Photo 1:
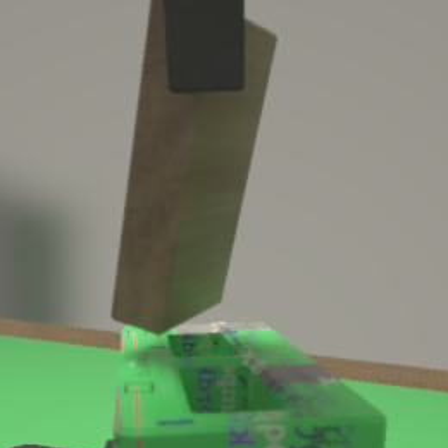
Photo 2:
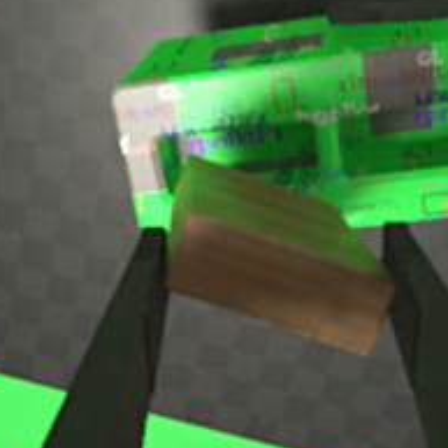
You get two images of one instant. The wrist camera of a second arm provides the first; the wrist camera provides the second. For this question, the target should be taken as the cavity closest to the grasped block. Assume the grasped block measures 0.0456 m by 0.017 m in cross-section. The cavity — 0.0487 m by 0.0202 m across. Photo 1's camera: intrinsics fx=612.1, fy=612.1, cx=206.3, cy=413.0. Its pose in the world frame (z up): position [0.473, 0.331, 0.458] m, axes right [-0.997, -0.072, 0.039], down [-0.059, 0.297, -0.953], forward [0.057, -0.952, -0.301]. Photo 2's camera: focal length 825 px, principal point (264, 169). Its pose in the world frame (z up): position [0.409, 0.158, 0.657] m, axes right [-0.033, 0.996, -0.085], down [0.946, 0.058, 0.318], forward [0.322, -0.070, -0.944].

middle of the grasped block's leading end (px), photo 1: (170, 311)
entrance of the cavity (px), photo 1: (200, 339)
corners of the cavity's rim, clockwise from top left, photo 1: (166, 328), (220, 327), (243, 353), (174, 356)
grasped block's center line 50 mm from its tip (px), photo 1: (199, 141)
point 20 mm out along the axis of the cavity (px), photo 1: (199, 277)
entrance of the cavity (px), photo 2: (238, 162)
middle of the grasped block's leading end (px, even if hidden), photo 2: (252, 204)
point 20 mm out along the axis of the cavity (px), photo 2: (229, 188)
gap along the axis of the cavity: 10 mm
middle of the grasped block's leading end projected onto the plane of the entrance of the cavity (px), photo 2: (255, 191)
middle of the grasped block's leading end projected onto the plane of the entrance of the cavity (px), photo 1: (171, 343)
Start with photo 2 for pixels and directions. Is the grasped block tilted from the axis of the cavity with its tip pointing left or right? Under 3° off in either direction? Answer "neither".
left
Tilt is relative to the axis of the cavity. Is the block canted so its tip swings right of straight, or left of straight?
Left
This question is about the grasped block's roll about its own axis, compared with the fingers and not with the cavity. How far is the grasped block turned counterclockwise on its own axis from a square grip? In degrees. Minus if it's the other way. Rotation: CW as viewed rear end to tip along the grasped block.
-22
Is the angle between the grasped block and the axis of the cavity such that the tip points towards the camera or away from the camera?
away
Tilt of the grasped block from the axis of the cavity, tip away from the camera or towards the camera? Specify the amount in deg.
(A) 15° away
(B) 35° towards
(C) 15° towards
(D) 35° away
A
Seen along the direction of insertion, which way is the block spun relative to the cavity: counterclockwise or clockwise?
It's spun clockwise.
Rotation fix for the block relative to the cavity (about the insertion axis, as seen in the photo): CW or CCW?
CCW
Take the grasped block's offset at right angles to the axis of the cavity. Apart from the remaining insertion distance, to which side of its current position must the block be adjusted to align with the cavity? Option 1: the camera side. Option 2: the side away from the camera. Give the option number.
1
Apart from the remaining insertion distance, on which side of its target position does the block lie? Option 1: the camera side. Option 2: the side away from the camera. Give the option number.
2
